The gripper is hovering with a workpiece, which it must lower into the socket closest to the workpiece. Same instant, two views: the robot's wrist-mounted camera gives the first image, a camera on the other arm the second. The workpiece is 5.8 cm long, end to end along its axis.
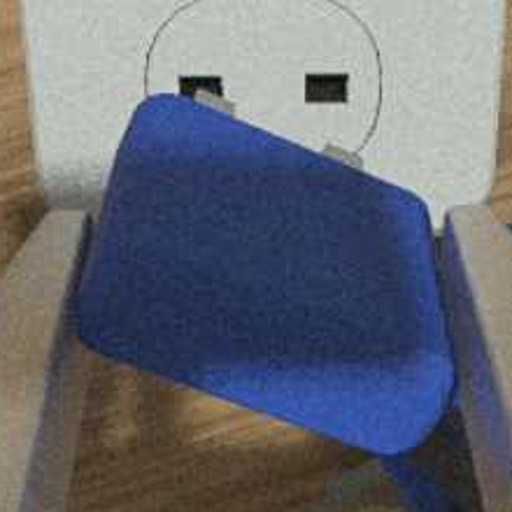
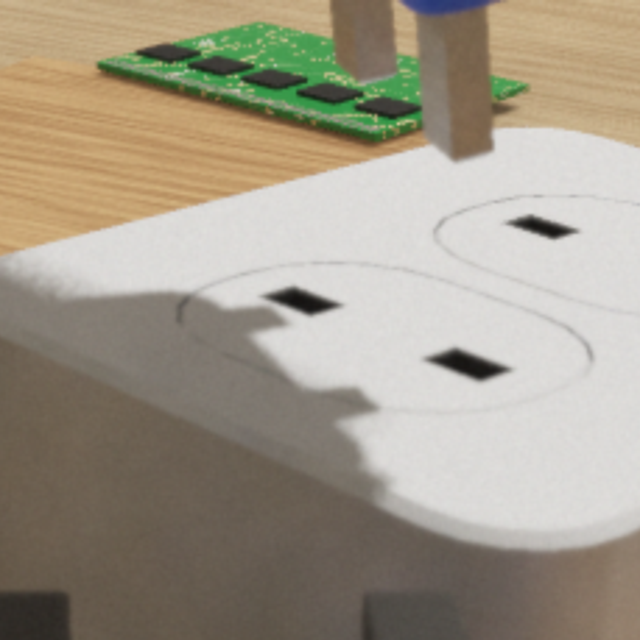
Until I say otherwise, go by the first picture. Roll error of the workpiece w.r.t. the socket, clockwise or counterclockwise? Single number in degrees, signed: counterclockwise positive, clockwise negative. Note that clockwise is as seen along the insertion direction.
-26
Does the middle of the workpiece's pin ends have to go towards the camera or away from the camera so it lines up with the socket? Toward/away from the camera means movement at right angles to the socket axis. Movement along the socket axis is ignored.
towards
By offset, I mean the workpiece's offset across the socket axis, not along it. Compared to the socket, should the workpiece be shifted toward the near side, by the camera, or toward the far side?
Toward the near side, 0.8 mm.
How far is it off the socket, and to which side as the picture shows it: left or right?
1.9 mm to the right
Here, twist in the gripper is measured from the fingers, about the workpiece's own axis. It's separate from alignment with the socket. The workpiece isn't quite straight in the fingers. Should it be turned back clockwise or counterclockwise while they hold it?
It should be turned back counterclockwise, 25 degrees.
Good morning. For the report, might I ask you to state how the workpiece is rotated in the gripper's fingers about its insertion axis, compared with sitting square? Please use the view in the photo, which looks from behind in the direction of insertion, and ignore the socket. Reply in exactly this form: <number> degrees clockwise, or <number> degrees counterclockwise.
25 degrees clockwise
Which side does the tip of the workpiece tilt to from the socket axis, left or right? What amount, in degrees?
right, 2°
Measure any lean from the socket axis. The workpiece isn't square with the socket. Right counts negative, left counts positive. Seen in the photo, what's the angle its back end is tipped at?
2°
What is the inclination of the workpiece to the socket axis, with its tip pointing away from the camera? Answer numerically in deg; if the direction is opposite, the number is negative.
-11
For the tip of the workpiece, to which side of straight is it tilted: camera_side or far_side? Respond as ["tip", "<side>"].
["tip", "camera_side"]
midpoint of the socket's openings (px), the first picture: (263, 89)
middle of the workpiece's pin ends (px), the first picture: (276, 131)
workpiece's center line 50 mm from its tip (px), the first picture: (269, 328)
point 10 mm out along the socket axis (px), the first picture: (263, 105)
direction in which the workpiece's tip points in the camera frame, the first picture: [0.01, -0.57, 0.82]
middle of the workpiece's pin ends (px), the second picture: (410, 109)
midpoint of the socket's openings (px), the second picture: (382, 331)
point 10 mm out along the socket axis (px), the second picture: (390, 232)
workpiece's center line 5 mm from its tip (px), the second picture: (407, 57)
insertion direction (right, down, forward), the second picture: [-0.04, 0.86, 0.51]
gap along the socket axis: 22.4 mm
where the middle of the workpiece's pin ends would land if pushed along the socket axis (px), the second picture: (391, 339)
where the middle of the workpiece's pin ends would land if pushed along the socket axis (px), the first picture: (274, 93)
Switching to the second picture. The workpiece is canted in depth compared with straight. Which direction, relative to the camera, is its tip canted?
Away from the camera
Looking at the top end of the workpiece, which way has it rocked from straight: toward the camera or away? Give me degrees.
Toward the camera, 7°
